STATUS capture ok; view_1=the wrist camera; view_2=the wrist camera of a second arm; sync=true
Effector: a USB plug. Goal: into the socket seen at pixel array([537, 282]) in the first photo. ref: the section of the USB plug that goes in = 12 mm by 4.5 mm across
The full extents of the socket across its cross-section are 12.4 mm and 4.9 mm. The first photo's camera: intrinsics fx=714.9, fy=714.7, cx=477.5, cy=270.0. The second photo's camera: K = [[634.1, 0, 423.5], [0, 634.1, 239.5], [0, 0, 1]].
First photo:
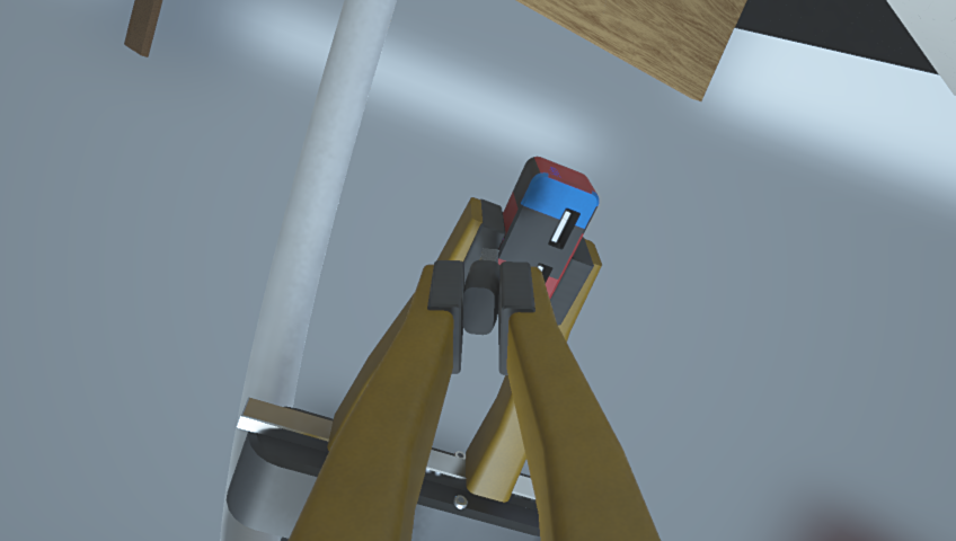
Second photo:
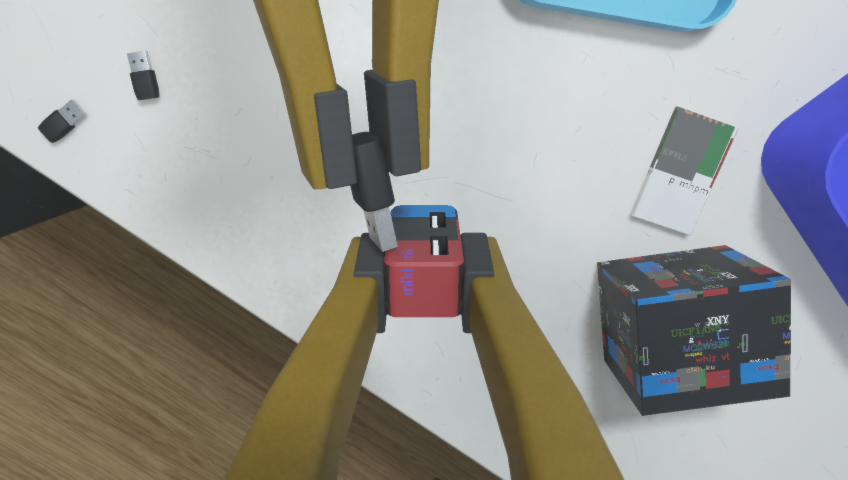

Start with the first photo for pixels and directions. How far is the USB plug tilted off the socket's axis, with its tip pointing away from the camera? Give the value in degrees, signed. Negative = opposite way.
+6

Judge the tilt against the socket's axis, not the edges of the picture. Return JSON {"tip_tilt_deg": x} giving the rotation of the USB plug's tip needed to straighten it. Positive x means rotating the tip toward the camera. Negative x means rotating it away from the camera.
{"tip_tilt_deg": 6}

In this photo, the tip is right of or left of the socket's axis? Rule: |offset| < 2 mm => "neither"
left

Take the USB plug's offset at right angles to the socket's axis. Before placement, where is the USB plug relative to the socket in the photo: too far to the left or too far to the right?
It's too far to the left.

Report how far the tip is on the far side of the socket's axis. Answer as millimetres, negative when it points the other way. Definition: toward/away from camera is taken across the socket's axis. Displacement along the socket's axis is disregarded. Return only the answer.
-8.5

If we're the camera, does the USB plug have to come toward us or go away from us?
away from us

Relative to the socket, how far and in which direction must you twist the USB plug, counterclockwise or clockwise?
Twist it 21° clockwise.

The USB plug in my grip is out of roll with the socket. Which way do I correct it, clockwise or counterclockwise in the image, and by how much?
Clockwise, by 21°.

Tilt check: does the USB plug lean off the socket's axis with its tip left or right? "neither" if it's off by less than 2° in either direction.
right

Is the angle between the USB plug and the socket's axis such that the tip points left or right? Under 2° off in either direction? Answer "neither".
right
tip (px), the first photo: (490,267)
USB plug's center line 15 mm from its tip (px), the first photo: (484,288)
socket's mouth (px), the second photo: (439,245)
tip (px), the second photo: (383,242)
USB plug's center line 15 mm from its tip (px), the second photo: (371,191)
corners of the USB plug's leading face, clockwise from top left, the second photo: (369,238), (384,233), (398,247), (382,252)
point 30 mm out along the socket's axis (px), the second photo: (440,137)
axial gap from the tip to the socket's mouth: 0.9 mm
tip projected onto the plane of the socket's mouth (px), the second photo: (383,245)
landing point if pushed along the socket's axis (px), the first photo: (489,266)

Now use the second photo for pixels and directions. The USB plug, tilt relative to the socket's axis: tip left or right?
right
